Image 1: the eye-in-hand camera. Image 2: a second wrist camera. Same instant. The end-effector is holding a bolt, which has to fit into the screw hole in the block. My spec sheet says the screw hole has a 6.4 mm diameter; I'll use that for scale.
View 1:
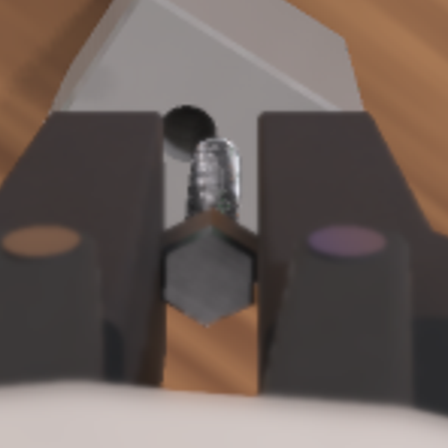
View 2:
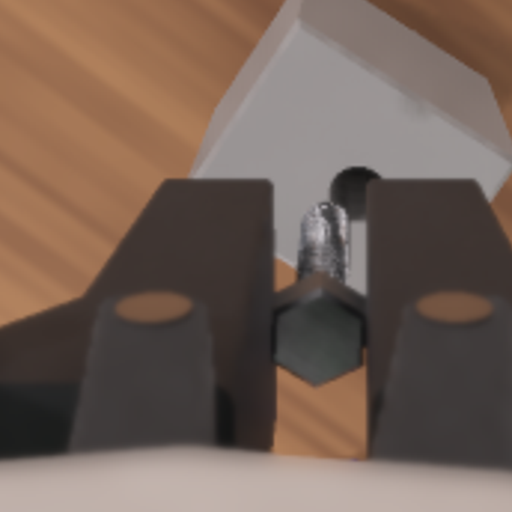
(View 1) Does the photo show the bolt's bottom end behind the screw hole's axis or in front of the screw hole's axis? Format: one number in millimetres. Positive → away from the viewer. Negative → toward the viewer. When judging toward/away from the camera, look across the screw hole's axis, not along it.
-0.5

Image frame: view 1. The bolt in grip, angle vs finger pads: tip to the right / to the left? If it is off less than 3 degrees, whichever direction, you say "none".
none

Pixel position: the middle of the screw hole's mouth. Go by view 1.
(187, 134)

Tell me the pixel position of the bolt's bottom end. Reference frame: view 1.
(216, 159)

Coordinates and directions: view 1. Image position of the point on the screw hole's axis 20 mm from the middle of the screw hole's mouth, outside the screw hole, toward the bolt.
(178, 198)

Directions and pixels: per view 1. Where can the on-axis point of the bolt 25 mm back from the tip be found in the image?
(210, 255)

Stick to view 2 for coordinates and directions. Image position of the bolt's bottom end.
(325, 223)

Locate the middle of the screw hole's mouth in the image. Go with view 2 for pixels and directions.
(357, 194)

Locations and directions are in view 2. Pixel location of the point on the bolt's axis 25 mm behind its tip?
(319, 317)

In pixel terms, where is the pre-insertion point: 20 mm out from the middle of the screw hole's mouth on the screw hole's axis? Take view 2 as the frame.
(358, 257)

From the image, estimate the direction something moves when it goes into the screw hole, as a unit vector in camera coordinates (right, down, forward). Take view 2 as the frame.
[0.00, -0.24, 0.97]

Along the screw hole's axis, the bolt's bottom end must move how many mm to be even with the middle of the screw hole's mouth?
9.2 mm

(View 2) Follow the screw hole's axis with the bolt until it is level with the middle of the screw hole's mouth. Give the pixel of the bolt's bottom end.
(327, 196)

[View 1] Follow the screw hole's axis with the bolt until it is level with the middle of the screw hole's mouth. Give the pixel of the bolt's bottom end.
(218, 132)
